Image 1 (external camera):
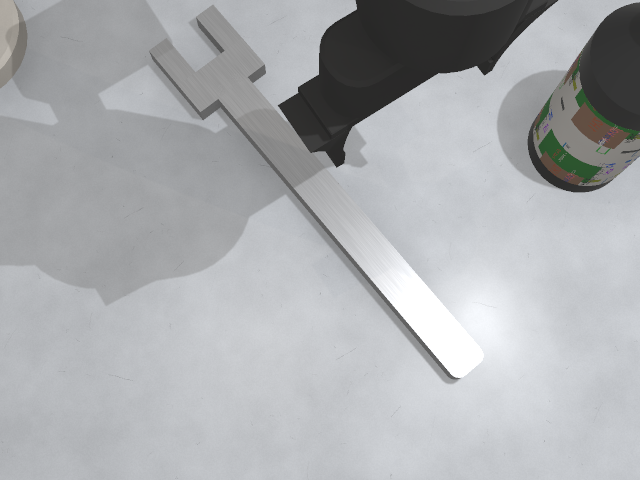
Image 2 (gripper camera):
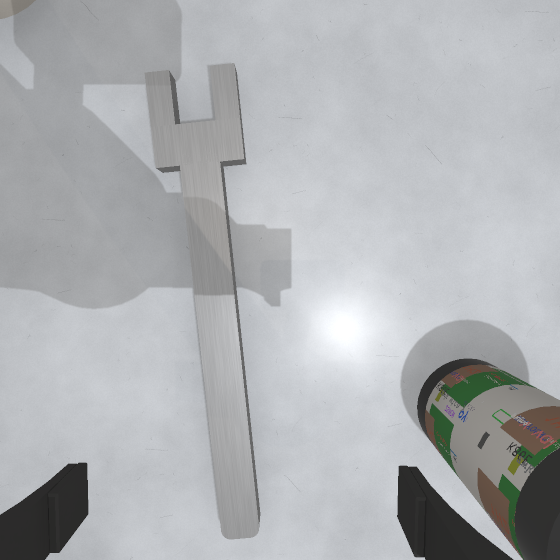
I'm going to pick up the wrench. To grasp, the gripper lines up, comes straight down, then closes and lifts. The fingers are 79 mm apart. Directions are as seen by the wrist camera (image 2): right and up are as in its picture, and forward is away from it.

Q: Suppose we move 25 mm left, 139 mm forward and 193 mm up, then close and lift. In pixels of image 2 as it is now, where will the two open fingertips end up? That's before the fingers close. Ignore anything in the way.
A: (156, 47) and (288, 48)

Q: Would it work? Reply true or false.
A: false

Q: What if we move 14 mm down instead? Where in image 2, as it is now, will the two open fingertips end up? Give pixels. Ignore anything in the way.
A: (88, 541) and (397, 544)

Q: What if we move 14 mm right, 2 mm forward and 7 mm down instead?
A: (147, 510) and (450, 513)
